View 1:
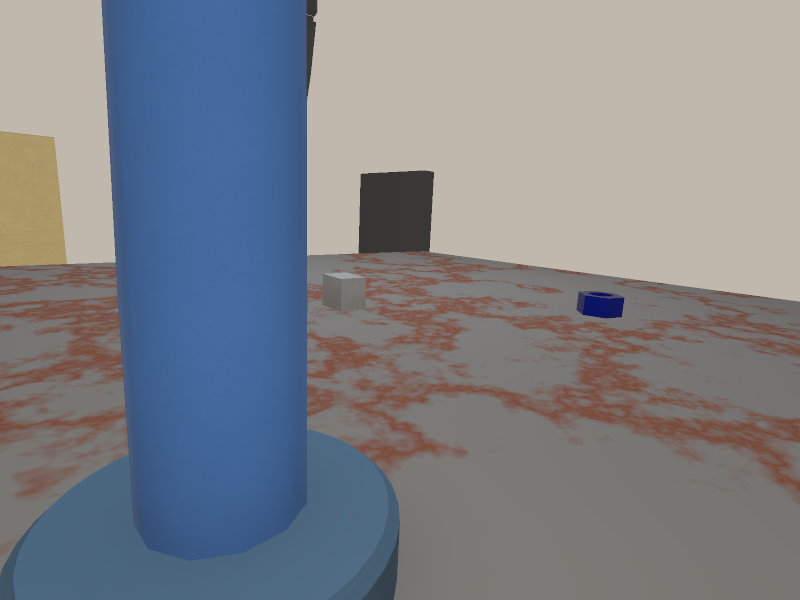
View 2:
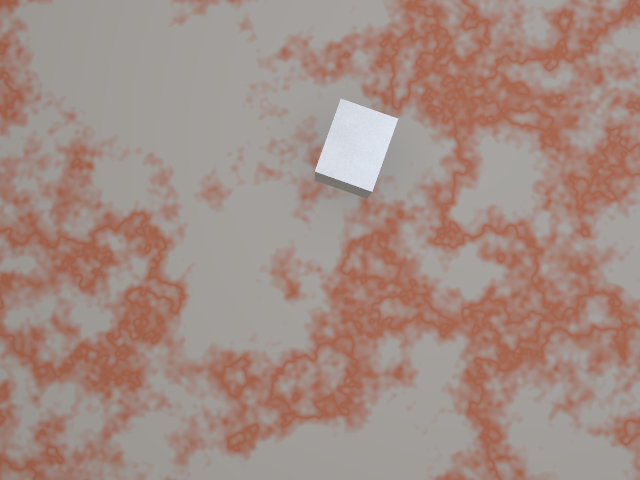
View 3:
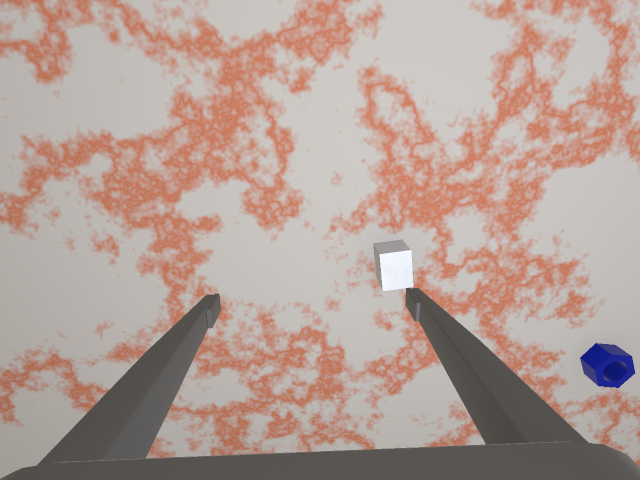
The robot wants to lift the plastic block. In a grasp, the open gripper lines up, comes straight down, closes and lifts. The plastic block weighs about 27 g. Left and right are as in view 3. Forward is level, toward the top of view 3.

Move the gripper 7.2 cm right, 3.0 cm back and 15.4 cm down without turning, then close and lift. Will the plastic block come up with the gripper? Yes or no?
Yes

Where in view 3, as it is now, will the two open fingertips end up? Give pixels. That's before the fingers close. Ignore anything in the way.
[345, 252] and [437, 249]

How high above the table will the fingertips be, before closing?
1.8 cm
